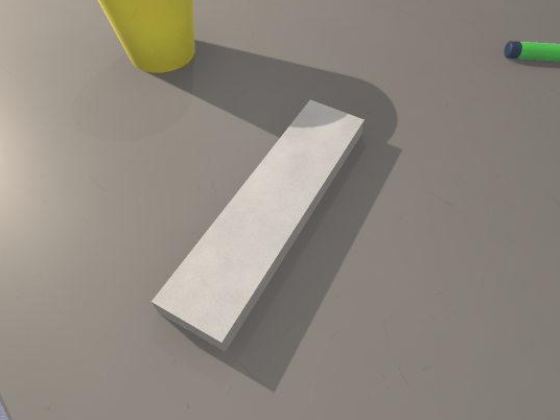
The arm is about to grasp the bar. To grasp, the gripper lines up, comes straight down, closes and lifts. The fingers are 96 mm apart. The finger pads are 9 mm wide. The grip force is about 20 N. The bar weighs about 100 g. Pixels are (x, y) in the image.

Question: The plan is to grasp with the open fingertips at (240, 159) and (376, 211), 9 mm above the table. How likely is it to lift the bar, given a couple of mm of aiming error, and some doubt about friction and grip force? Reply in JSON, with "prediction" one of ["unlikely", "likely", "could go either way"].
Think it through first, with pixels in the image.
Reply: Way in: clear.
The fingers overlap it by 6 mm from their tips.
Width at the pads: 44 mm
Once gripped, the pads press on it about 5° from head-on.
Weight: about 100 g
Center of mass: (275, 203), 20 mm horizontally from the middle of where it's gripped
The pads can hold that.
Answer: {"prediction": "likely"}
